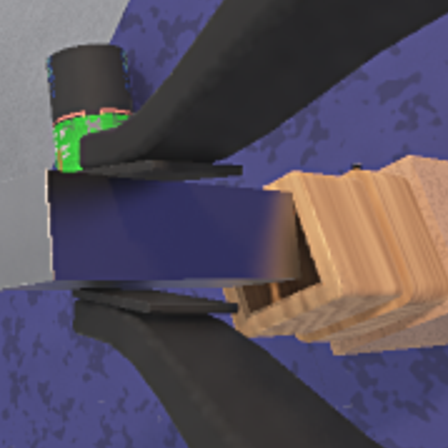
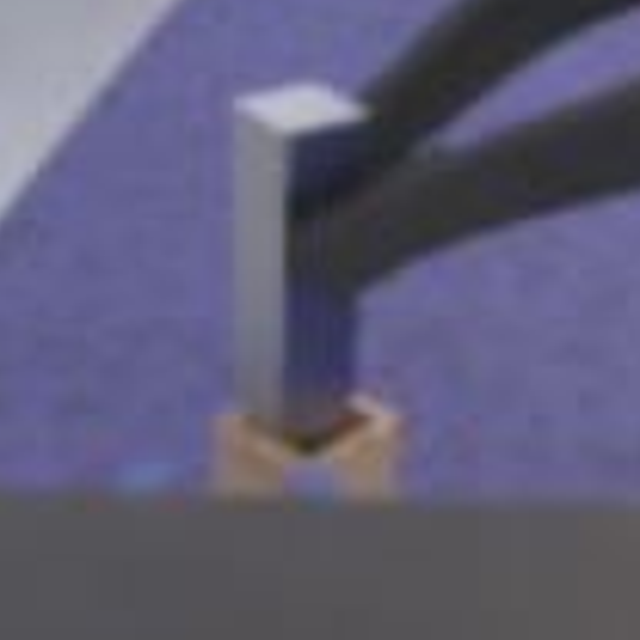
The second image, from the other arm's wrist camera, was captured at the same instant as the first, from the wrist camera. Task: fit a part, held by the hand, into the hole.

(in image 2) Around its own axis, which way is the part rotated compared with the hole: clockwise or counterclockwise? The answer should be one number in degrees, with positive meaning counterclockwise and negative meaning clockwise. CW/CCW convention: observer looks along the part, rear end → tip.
-15
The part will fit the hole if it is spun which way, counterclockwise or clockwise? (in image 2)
counterclockwise
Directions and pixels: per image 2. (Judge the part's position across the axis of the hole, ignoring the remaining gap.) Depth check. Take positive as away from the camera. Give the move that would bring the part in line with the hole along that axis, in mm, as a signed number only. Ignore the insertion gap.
-2
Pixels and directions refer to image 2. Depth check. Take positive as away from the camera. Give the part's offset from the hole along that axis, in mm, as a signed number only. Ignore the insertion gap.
+2
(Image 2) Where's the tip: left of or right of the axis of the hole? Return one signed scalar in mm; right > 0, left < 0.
-3
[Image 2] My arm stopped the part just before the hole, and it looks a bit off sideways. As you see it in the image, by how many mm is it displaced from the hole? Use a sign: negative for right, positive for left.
+3 mm
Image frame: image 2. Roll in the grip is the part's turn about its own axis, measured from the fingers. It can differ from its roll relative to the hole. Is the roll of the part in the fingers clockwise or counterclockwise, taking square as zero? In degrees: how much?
9 degrees counterclockwise
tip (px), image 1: [261, 240]
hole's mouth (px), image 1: [267, 256]
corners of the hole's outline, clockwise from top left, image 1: [221, 232], [287, 197], [318, 282], [247, 313]
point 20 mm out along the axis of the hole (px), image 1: [205, 255]
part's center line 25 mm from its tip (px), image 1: [183, 238]
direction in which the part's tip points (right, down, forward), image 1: [0.76, 0.05, 0.65]
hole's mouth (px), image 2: [306, 418]
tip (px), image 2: [293, 411]
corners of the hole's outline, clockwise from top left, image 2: [242, 419], [303, 383], [370, 417], [310, 456]
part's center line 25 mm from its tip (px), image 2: [296, 306]
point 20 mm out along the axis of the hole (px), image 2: [309, 335]
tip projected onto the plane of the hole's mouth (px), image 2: [293, 412]
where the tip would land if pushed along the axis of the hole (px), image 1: [261, 240]
